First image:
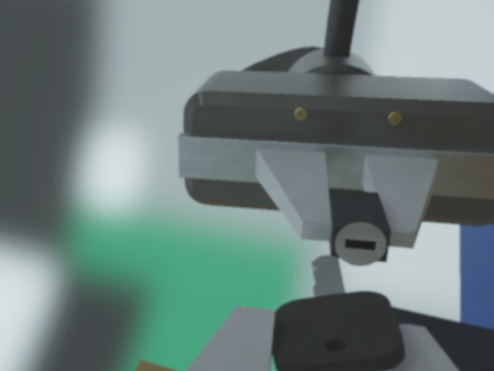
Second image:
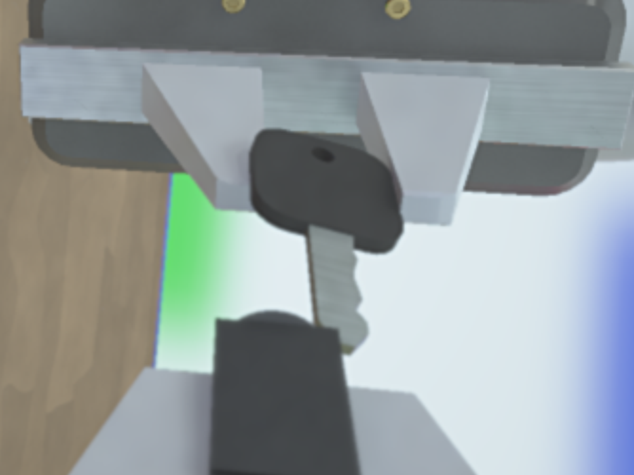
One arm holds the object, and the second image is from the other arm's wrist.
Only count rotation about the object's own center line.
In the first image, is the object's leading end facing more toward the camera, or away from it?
away
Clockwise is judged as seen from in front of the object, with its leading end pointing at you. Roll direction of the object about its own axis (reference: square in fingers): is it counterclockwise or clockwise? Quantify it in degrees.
15 deg clockwise
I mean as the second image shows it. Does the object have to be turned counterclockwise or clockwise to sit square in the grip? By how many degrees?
15 deg counterclockwise
